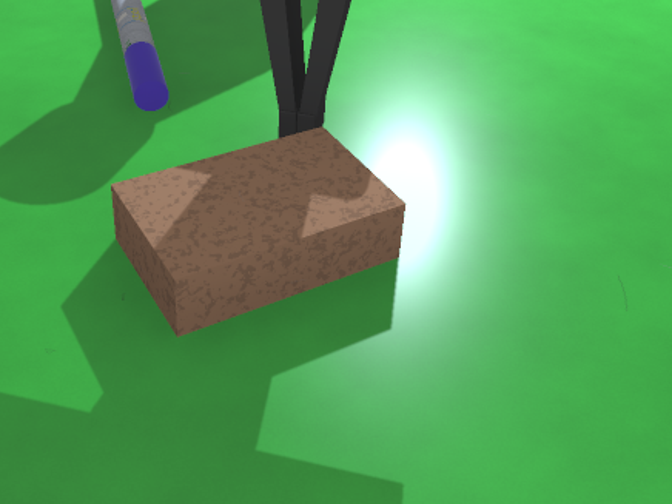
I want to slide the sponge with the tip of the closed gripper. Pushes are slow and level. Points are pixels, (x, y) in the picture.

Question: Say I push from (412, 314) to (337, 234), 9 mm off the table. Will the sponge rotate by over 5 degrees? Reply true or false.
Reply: true
